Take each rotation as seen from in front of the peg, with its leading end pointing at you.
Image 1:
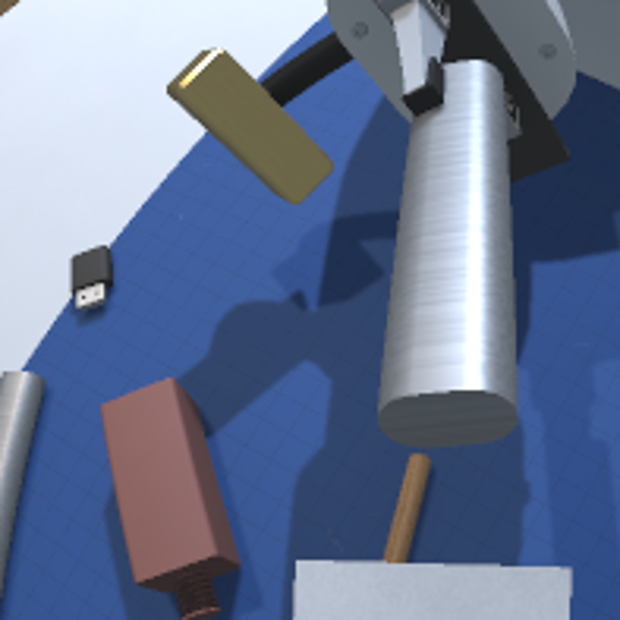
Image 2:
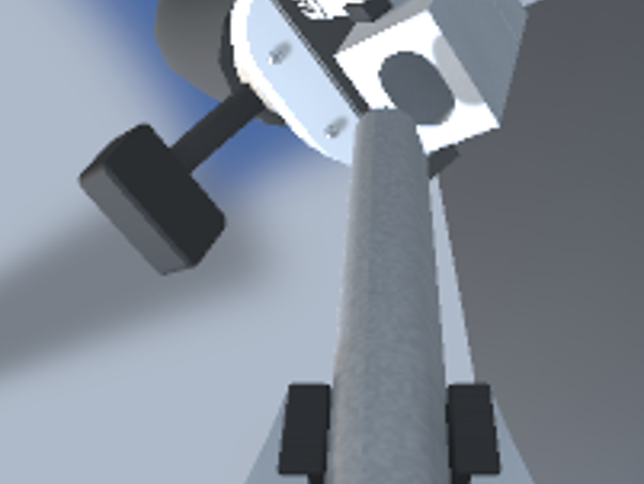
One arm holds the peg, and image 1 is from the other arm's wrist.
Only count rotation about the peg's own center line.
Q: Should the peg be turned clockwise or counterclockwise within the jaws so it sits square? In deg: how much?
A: counterclockwise, 19°
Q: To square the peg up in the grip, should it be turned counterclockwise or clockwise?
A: counterclockwise
